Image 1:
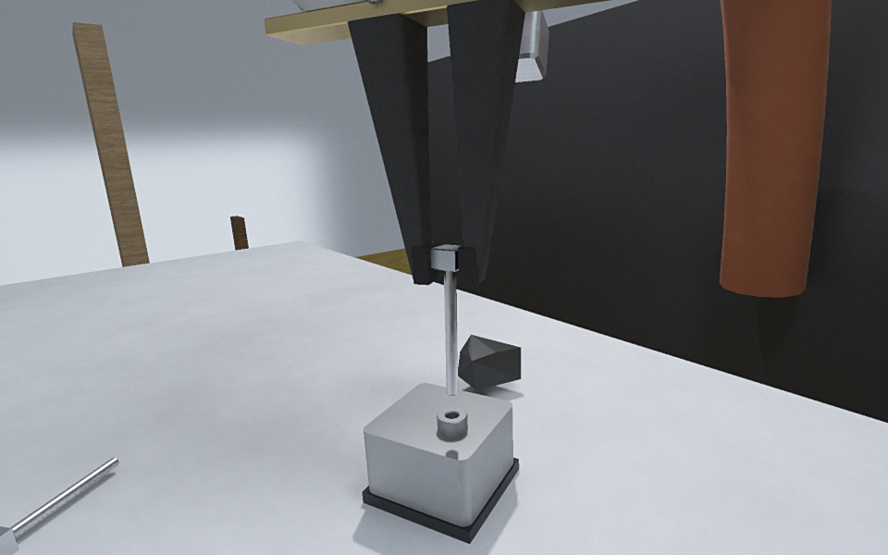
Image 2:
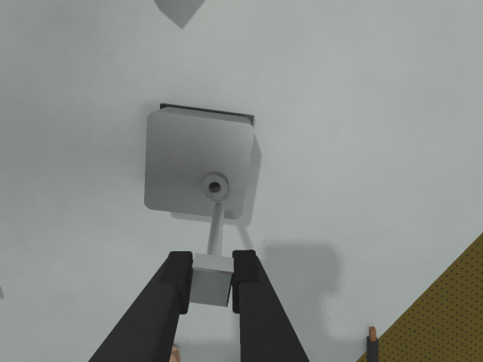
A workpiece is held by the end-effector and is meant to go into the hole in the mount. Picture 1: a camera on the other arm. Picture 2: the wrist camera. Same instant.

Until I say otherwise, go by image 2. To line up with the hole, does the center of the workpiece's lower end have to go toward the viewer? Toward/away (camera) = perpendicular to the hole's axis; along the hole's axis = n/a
Yes

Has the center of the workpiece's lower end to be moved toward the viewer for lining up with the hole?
Yes

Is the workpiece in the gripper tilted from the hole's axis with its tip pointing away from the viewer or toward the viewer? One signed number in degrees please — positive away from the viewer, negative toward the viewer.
3

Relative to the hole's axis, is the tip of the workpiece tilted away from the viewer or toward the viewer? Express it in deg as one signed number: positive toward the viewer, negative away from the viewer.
-3

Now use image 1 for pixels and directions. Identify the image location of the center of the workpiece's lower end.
[452, 394]

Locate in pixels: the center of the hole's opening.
[452, 414]

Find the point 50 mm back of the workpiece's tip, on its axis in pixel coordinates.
[450, 277]

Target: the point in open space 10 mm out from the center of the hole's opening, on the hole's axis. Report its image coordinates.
[451, 394]

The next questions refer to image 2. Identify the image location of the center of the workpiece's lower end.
[219, 207]

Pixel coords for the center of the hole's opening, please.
[214, 187]

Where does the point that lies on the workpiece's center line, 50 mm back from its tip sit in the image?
[212, 263]

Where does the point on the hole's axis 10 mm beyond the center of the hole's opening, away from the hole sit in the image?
[213, 194]

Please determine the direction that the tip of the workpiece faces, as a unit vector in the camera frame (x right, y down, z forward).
[-0.01, -0.28, 0.96]

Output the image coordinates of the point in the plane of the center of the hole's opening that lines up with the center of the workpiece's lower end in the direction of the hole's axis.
[220, 197]

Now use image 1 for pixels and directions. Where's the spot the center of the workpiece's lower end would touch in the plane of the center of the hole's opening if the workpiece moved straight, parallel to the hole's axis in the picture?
[453, 421]

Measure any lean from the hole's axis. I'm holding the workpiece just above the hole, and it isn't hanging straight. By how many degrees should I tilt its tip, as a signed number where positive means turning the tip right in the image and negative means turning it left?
2°

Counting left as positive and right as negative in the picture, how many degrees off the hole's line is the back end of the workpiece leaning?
-2°
